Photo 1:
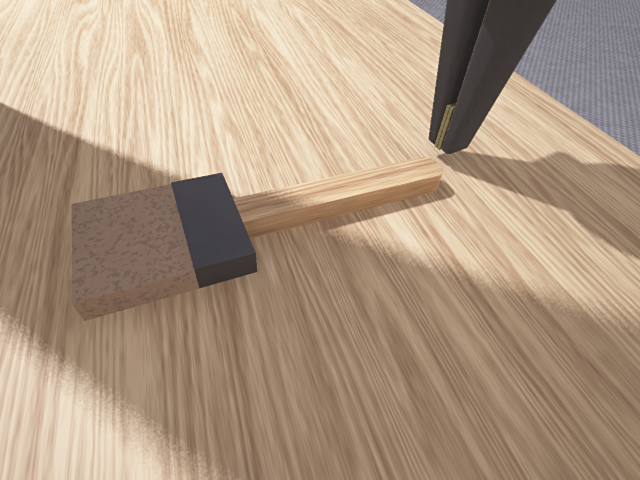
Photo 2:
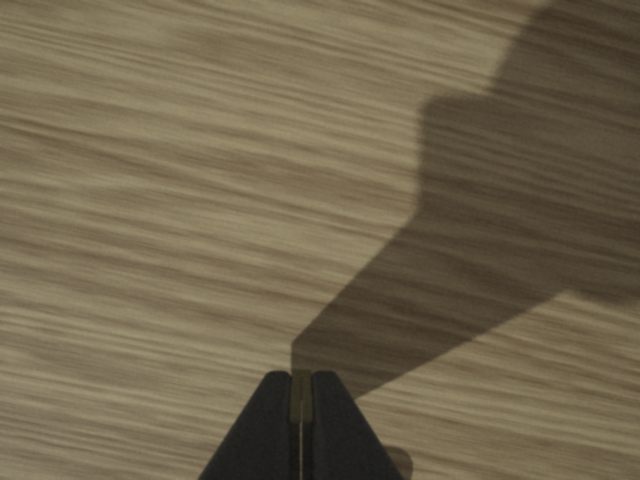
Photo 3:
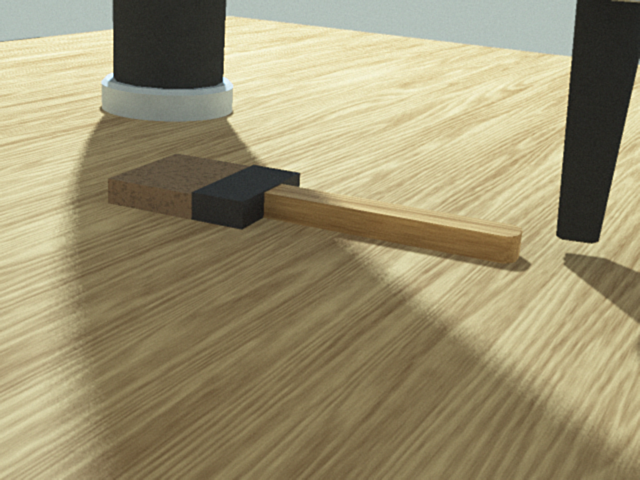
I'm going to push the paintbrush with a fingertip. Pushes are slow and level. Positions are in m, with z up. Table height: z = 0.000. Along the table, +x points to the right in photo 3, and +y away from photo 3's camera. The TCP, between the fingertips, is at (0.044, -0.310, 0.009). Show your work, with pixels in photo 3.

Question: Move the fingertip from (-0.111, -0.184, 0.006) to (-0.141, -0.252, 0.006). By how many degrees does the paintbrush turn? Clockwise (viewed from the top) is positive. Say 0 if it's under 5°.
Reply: Center of mass: (269, 199)
Path: (240, 152) to (167, 182)
Looking along the push, its line passes 0.054 m right of the center of mass.
Pushing on the right turns it counterclockwise.
Answer: -20
